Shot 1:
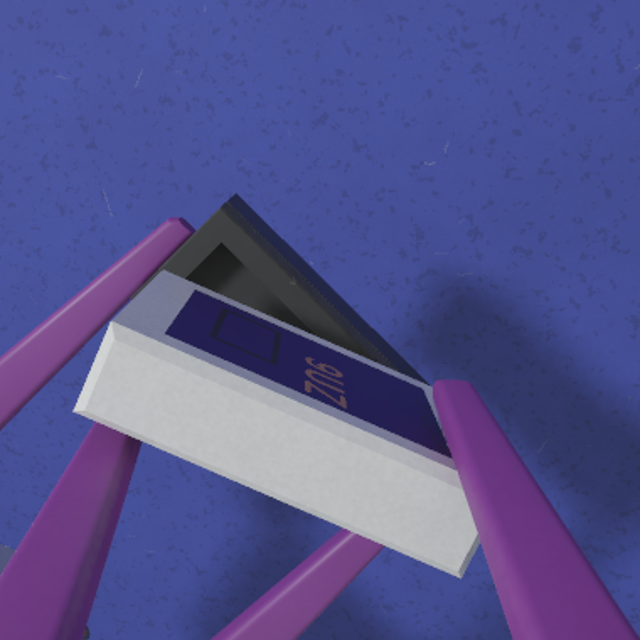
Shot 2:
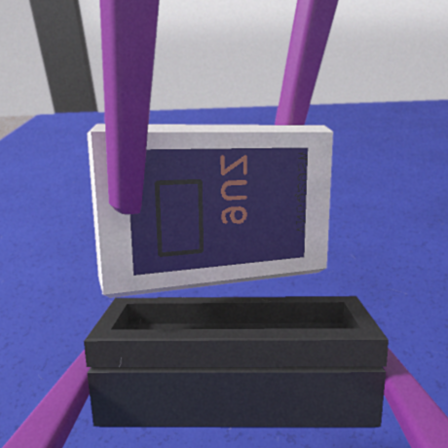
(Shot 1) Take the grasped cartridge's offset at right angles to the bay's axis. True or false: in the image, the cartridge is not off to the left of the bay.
False
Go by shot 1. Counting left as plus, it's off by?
2 mm
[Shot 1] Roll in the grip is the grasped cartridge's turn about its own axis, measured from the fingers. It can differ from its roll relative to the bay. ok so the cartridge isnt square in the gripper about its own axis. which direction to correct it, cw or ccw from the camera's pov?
ccw
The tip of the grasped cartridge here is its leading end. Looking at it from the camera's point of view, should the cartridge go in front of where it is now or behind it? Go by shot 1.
behind
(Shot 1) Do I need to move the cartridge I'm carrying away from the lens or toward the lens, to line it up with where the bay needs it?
I need to move it away from the lens.
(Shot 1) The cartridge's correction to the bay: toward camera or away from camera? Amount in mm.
Away from camera, 5 mm.
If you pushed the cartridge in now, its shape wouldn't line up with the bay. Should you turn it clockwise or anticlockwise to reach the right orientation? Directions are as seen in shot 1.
Turn it clockwise.
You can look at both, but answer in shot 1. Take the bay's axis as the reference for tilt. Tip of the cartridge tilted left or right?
Left
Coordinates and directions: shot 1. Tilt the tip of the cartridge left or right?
Right
